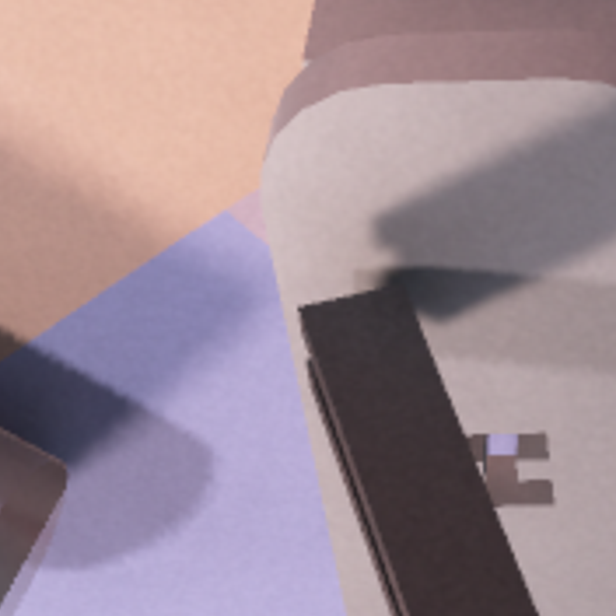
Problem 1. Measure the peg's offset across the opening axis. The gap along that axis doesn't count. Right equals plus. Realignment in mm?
12.1 mm
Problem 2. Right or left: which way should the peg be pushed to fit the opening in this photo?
It should be pushed to the right.
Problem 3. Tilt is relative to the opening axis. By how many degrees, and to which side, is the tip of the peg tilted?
20° to the left
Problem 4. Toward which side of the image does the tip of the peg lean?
Left
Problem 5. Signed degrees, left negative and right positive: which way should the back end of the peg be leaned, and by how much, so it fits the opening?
-20°
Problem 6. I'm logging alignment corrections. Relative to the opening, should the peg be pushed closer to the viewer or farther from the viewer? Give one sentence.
It should be pushed farther from the viewer.
